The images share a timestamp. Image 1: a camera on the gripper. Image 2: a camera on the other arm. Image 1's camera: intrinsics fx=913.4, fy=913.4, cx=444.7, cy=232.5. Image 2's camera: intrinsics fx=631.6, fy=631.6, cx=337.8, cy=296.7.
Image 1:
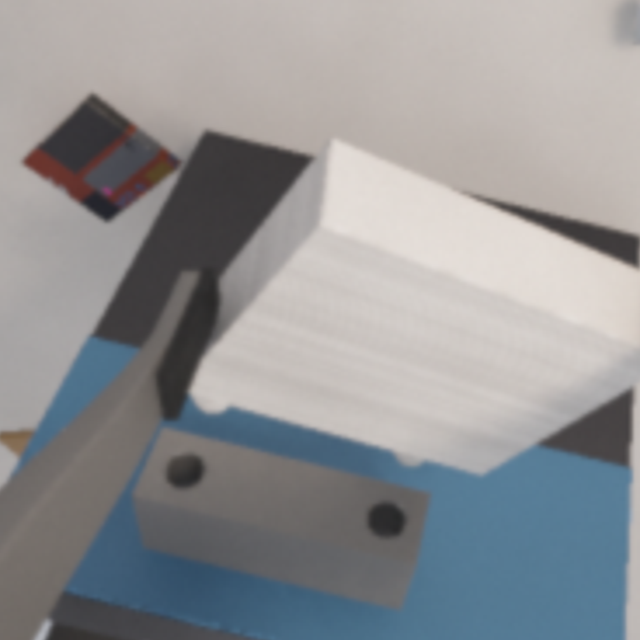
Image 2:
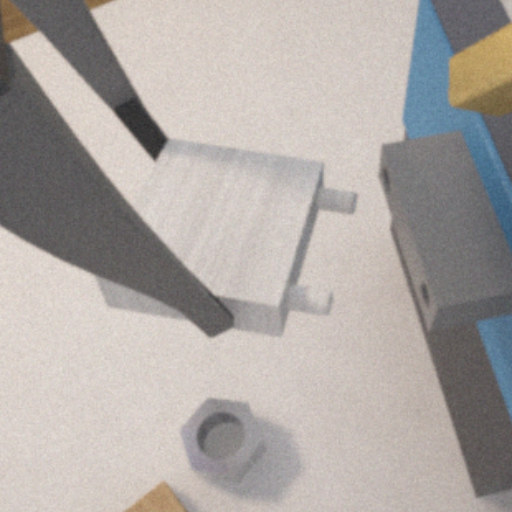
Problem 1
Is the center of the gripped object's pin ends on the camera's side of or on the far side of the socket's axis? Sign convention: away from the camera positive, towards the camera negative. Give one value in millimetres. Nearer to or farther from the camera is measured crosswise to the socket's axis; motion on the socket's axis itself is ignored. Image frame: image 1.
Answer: +6.5
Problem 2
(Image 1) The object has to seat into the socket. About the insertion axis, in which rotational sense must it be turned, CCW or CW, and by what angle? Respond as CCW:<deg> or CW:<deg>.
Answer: CW:11
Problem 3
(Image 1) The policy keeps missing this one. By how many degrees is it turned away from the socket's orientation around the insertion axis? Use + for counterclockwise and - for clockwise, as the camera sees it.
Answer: 11°
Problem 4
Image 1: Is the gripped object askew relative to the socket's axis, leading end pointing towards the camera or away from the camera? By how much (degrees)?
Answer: 5° away
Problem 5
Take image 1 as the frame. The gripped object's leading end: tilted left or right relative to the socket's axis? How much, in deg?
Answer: 24° left
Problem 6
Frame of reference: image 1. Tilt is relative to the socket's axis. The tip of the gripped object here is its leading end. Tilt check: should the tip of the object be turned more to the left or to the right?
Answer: right
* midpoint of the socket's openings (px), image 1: (285, 494)
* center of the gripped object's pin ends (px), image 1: (313, 423)
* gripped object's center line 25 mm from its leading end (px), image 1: (375, 371)
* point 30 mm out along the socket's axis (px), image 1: (290, 420)
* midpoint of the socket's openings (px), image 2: (404, 235)
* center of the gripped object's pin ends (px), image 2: (344, 250)
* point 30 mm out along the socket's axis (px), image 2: (308, 253)
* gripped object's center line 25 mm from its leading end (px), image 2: (266, 237)
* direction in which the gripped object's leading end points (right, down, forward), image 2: [0.98, 0.17, -0.08]
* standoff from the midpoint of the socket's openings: 18.1 mm
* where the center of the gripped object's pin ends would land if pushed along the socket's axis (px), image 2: (399, 239)
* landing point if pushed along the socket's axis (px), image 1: (309, 466)
